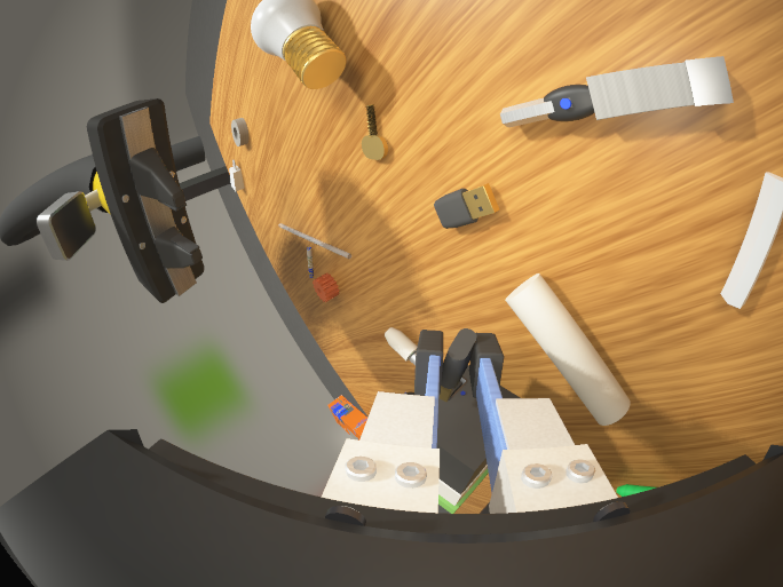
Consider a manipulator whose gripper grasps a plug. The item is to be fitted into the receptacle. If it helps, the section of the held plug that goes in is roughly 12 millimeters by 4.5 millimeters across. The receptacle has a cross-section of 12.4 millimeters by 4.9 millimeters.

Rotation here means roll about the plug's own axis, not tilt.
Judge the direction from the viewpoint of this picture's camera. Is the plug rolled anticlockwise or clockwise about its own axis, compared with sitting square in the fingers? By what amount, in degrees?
23° clockwise
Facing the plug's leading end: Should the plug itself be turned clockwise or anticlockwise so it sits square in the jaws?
clockwise
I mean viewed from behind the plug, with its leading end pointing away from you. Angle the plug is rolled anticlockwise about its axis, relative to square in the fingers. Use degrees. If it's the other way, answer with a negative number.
-23
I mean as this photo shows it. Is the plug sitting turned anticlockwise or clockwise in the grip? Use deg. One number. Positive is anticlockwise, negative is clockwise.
-23
